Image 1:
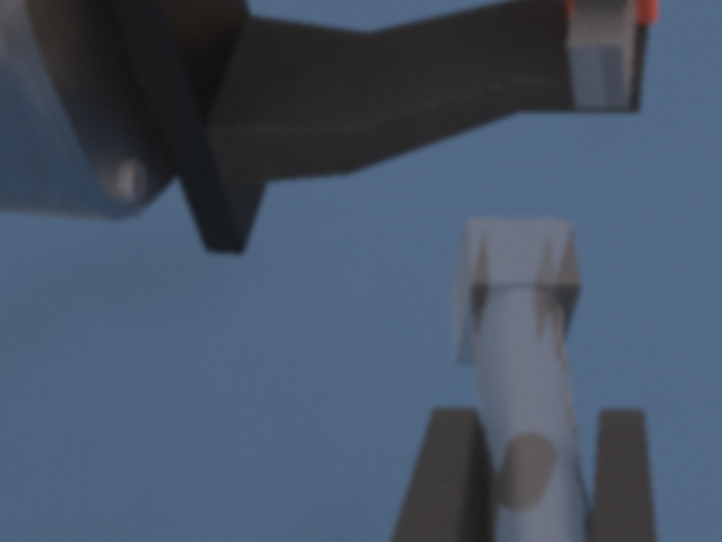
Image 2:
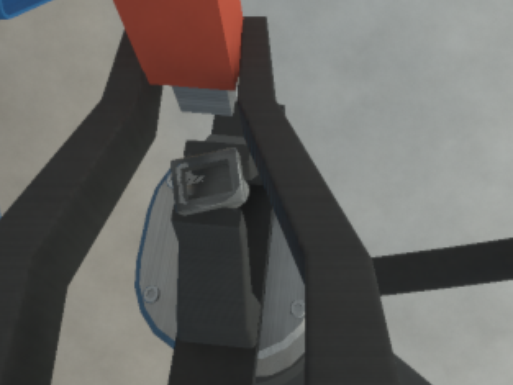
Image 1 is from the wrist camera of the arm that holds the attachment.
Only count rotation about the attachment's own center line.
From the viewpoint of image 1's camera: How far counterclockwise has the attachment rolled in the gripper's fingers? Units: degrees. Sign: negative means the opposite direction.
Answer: -17
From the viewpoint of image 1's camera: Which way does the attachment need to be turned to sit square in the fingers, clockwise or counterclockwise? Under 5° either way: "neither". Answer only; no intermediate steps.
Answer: counterclockwise
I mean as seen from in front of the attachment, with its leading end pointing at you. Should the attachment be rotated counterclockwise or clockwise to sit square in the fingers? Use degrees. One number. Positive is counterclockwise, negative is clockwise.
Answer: -17
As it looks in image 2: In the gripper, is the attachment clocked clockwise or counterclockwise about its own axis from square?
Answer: counterclockwise
